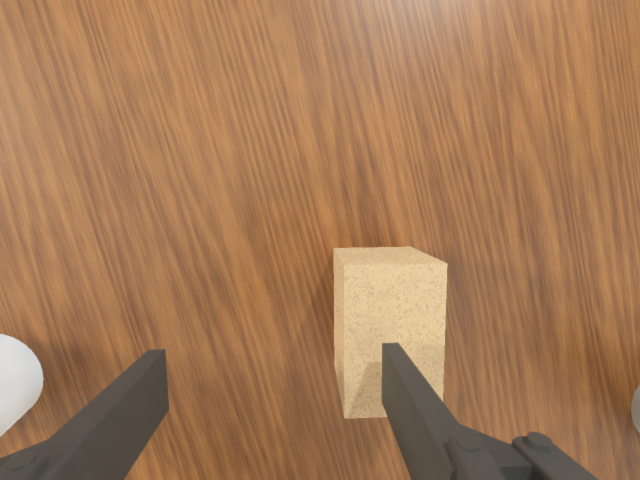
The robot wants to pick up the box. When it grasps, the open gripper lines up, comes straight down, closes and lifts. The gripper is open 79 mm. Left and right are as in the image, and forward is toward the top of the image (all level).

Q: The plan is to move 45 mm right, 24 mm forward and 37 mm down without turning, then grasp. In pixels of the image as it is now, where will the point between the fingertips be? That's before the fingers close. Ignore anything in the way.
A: (377, 286)

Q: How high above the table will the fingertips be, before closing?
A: 17 mm

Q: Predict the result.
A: It's held firmly, and lifts cleanly.

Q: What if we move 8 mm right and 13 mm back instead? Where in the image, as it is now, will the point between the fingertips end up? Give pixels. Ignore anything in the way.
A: (298, 407)

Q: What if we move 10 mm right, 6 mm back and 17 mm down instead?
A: (302, 369)

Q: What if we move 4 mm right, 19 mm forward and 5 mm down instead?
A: (285, 322)

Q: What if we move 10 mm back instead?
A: (276, 401)

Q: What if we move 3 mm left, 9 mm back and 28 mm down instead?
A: (274, 364)

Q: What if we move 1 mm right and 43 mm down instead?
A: (283, 332)

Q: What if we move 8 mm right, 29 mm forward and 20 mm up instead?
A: (295, 317)
